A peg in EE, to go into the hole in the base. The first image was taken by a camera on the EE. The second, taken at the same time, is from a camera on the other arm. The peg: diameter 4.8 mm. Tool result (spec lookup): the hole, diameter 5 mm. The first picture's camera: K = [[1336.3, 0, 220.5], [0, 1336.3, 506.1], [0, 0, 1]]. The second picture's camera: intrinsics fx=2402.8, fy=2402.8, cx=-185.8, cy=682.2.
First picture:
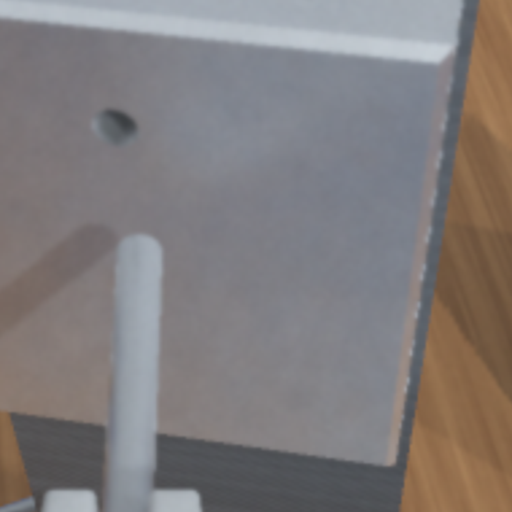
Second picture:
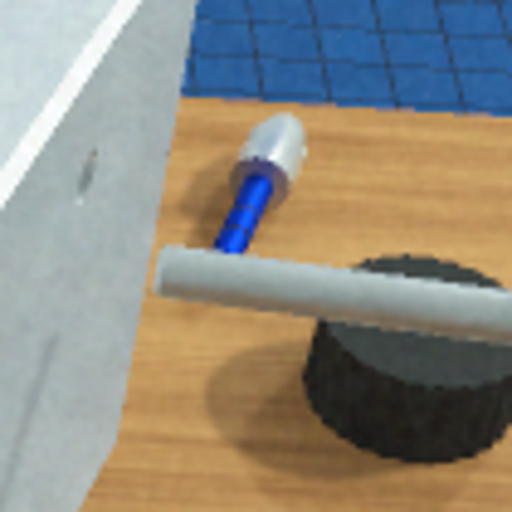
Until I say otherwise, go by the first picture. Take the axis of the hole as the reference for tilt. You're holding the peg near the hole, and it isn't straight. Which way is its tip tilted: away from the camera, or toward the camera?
away
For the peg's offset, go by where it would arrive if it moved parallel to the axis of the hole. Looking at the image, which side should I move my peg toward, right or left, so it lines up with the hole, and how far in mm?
Left, 6 mm
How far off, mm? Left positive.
-6 mm
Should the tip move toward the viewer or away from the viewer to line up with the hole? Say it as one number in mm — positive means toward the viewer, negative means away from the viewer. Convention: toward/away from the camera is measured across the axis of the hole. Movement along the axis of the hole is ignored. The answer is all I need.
8
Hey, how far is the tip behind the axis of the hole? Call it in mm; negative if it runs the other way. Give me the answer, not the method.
8
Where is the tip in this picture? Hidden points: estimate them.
(139, 247)
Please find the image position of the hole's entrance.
(115, 128)
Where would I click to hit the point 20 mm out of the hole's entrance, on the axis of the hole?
(67, 270)
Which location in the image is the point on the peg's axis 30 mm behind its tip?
(129, 472)
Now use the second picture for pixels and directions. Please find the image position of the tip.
(156, 270)
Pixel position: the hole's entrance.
(86, 176)
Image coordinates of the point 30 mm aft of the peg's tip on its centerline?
(490, 315)
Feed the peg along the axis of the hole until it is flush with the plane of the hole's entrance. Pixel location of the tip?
(84, 249)
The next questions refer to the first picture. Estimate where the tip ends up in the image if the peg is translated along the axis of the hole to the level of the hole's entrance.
(153, 200)
